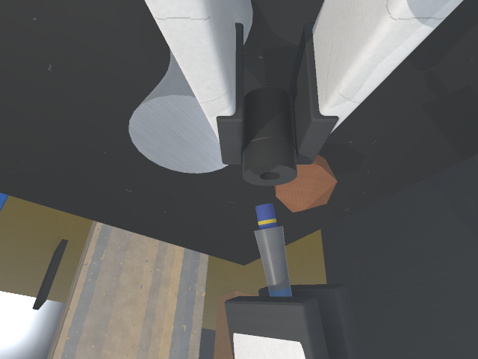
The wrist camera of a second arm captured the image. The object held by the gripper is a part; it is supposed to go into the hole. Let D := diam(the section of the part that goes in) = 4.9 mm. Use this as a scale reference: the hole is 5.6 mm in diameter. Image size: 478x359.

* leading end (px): [264, 205]
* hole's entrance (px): [269, 176]
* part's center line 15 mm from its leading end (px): [274, 260]
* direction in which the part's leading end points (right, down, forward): [-0.17, -0.97, 0.17]
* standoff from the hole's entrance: 7 mm
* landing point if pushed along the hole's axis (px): [263, 180]
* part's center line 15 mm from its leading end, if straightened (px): [265, 261]
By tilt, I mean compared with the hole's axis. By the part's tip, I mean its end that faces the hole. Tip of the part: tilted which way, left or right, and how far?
8.7° to the left
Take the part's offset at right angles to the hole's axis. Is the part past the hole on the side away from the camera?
Yes
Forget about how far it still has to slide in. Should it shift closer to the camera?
Yes
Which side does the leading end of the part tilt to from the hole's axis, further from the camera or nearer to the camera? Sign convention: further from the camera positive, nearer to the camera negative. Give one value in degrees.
-12.9
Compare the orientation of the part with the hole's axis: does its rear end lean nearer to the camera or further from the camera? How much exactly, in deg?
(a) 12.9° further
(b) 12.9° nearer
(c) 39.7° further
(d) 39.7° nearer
a
